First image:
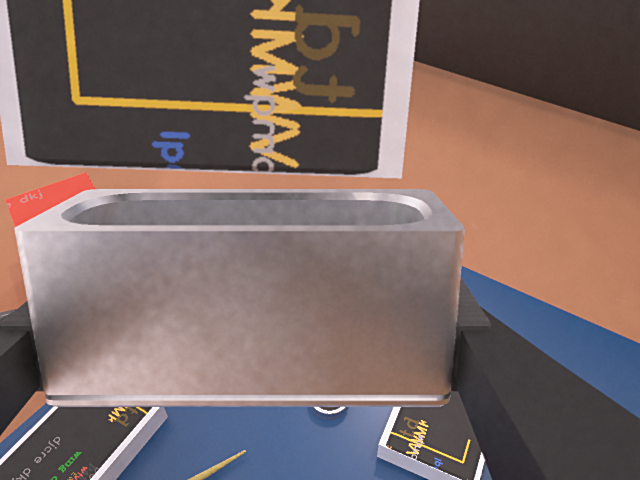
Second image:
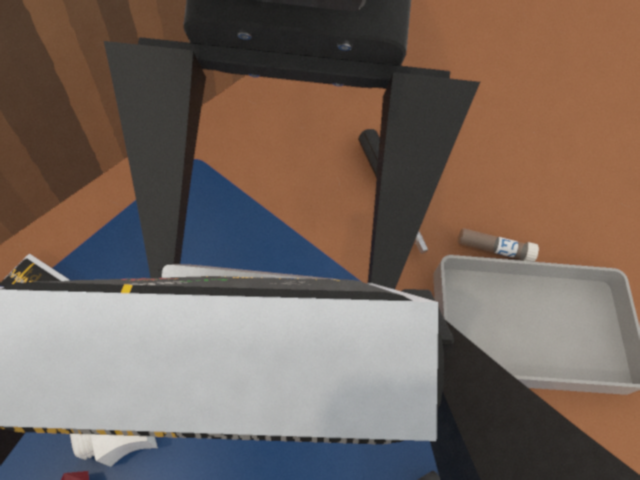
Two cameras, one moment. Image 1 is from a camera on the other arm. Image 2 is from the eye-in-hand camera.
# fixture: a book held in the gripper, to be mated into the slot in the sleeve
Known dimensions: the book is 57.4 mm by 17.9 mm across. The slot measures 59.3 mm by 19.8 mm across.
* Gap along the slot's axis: 8.7 mm
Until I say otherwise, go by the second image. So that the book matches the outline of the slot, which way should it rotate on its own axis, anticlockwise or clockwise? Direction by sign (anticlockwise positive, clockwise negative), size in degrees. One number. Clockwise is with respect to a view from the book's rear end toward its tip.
-4
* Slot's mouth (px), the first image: [250, 207]
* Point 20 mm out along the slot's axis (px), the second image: [259, 326]
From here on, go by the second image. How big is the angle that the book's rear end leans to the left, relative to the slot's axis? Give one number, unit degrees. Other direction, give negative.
3
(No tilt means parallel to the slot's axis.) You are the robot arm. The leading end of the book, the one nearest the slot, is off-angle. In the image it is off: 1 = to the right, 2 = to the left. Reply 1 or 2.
1
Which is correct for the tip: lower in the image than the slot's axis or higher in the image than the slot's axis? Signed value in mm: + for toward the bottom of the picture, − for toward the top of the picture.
-4.3
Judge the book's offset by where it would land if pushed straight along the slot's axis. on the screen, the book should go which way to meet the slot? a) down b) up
a
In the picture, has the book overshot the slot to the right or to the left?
It has overshot to the right.
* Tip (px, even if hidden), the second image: [280, 307]
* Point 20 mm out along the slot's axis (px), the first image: [245, 86]
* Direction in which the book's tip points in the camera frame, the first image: [-0.05, 0.95, 0.32]
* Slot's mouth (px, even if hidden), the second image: [264, 318]
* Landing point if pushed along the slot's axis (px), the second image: [281, 305]
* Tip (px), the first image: [212, 161]
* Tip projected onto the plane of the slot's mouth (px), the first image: [216, 214]
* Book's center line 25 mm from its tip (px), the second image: [271, 313]
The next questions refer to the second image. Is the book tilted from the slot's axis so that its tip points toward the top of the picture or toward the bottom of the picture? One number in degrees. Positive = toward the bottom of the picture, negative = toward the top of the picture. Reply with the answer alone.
1
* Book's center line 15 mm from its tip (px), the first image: [211, 62]
